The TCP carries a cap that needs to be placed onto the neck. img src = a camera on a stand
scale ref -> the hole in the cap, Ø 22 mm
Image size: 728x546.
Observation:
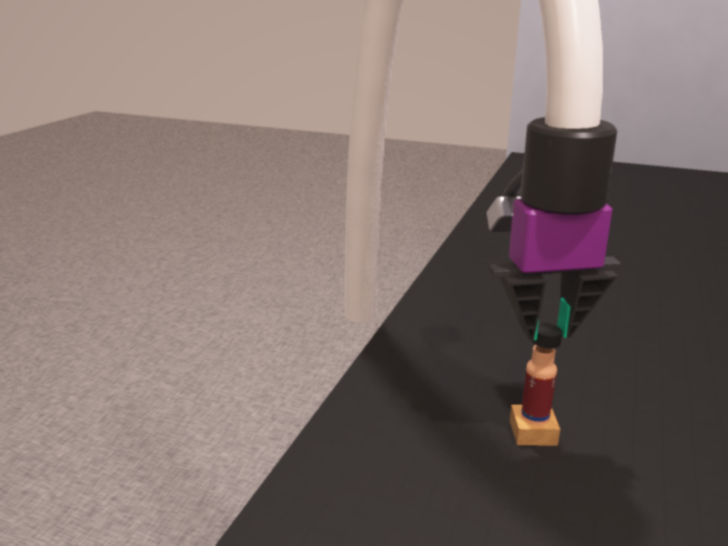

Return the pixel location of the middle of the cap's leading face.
[545, 341]

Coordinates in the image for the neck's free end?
[544, 349]

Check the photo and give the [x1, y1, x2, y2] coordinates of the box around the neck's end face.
[533, 343, 555, 354]

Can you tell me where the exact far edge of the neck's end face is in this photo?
[544, 343]

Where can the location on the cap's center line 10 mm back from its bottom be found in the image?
[547, 332]

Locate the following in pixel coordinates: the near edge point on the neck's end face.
[543, 354]

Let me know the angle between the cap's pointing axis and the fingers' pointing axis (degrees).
3°

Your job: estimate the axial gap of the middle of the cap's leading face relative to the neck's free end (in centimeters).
1.16 cm

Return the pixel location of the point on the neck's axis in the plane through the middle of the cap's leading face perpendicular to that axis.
[545, 338]

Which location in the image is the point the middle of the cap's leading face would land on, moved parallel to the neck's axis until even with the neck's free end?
[544, 352]

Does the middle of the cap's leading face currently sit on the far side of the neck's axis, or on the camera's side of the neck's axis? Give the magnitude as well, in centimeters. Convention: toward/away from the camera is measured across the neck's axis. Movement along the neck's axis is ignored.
Camera's side, 0.69 cm
